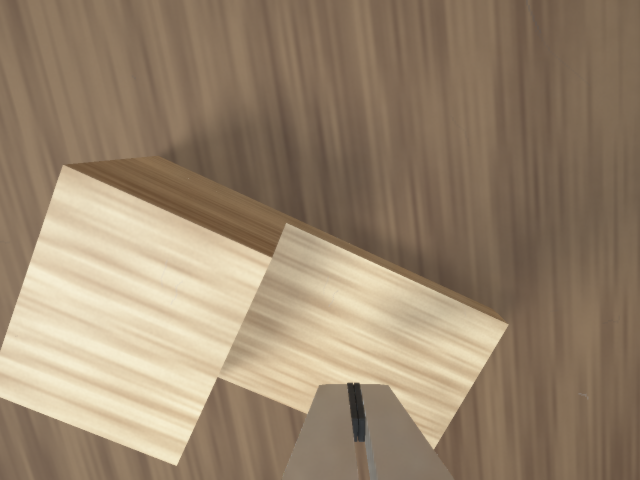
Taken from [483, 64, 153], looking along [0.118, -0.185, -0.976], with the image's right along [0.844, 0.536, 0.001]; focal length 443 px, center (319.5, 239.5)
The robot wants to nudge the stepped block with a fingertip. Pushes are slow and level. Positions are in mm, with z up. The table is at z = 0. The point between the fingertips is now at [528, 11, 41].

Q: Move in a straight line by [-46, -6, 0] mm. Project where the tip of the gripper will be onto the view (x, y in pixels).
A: [200, 327]

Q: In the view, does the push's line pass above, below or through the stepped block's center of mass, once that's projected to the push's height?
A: Through it

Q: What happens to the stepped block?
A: It slides along with almost no turn.

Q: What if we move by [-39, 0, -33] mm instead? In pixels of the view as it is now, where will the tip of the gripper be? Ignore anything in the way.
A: [250, 283]

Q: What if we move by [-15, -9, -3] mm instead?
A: [291, 384]

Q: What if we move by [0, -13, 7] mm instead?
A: [328, 444]
